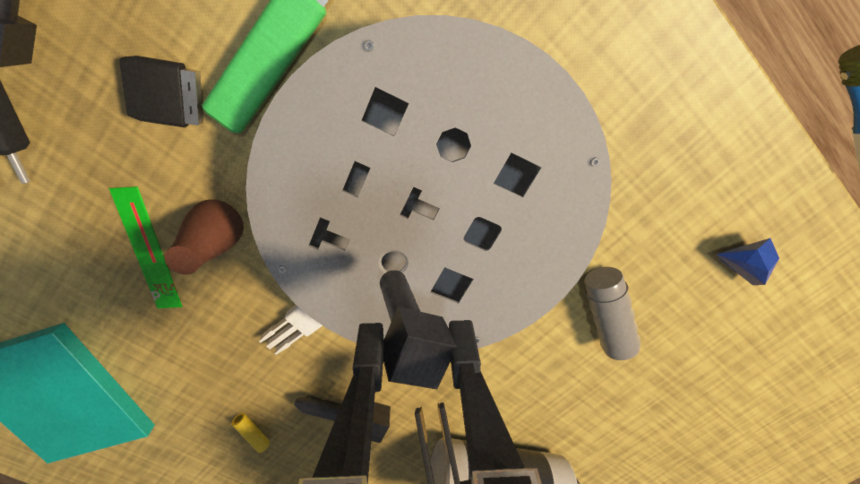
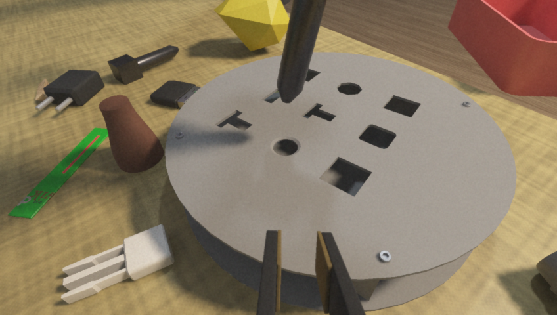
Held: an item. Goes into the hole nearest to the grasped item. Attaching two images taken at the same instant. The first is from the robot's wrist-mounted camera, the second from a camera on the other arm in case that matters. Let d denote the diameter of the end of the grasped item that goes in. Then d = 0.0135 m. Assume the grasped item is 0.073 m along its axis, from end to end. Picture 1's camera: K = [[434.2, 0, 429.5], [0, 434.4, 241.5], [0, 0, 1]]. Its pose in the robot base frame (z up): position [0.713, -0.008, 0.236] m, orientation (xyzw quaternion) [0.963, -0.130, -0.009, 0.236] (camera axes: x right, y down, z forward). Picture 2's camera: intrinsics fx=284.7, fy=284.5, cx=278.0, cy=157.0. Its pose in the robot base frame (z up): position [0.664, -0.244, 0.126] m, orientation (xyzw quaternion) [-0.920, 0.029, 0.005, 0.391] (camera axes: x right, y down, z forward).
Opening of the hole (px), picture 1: (393, 263)
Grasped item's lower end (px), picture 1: (390, 275)
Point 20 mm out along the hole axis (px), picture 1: (392, 281)
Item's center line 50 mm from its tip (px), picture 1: (410, 328)
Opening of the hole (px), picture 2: (285, 145)
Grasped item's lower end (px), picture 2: (286, 100)
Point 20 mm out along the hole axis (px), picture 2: (284, 116)
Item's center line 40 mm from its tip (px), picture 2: (305, 19)
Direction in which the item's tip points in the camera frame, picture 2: [-0.18, 0.73, 0.66]
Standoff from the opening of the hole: 24.9 mm
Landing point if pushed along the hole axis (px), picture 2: (286, 137)
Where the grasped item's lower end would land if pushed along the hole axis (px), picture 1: (392, 251)
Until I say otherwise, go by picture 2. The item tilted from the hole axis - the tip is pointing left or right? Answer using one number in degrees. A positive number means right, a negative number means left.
-12.4
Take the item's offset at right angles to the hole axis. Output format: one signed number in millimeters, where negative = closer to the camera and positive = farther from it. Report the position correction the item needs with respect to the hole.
-7.2
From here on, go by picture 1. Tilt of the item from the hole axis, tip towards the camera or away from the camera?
Away
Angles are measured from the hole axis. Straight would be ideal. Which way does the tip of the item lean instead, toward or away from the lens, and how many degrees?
Away from the lens, 5.7°
